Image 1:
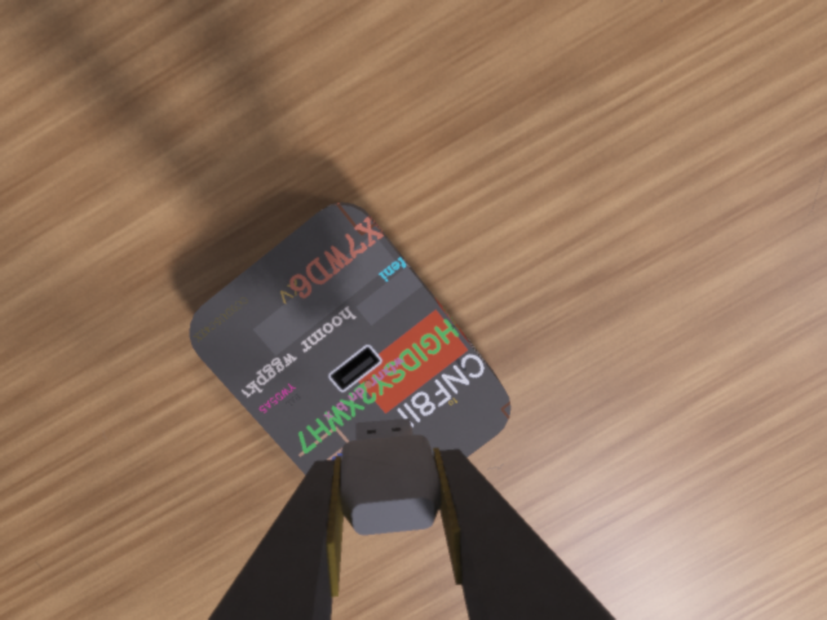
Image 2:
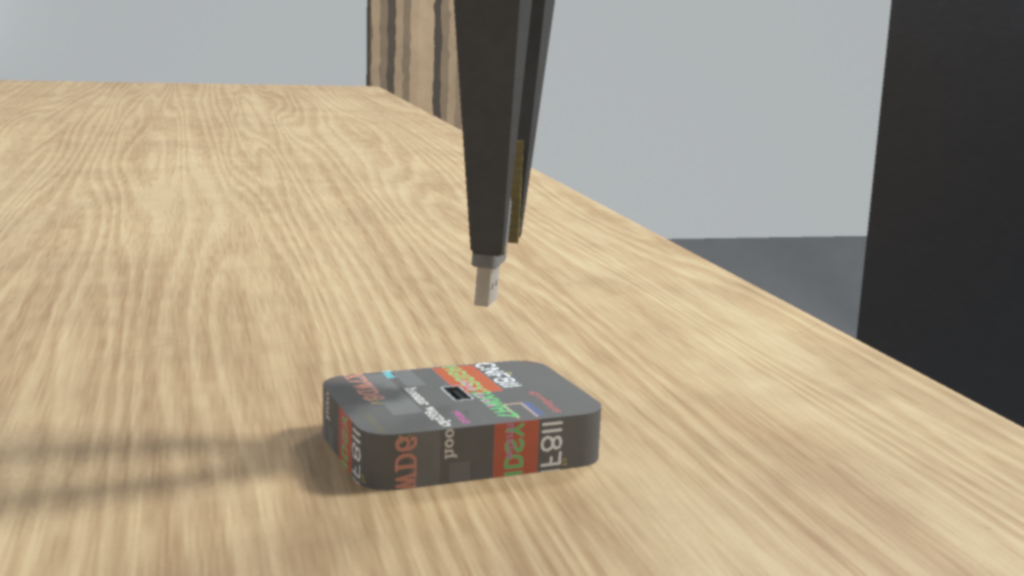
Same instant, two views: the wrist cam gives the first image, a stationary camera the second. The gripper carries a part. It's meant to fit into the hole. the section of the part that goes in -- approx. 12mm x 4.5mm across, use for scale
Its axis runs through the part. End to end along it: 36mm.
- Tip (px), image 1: (383, 429)
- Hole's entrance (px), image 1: (355, 368)
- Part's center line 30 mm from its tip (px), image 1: (391, 499)
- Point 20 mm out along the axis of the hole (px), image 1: (353, 393)
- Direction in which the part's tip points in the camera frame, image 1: [-0.09, -0.24, 0.97]
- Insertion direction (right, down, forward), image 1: [-0.06, -0.20, 0.98]
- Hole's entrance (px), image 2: (456, 393)
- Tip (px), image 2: (485, 302)
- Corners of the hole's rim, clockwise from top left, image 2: (441, 387), (457, 386), (472, 398), (456, 400)
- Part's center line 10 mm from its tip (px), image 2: (488, 269)
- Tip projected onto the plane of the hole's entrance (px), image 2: (482, 388)
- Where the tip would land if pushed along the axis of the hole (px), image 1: (381, 390)

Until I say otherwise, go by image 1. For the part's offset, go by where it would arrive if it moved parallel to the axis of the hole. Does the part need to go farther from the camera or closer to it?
Closer to the camera, by 5.9 mm.

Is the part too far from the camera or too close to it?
Too far from the camera, by 5.9 mm.

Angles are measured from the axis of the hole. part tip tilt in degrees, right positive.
-2

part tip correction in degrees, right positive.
2

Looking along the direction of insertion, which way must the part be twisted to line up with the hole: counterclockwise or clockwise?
counterclockwise

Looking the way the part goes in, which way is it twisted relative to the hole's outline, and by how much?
Clockwise, 35°

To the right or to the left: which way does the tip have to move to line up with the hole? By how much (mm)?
Left, 6.9 mm

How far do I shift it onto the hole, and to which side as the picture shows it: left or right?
6.9 mm to the left

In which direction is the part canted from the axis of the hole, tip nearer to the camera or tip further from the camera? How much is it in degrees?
Nearer, 3 deg

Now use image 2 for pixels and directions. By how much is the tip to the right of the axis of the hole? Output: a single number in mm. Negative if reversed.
7.8

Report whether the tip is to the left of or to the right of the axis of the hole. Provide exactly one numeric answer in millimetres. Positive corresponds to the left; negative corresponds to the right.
-7.8
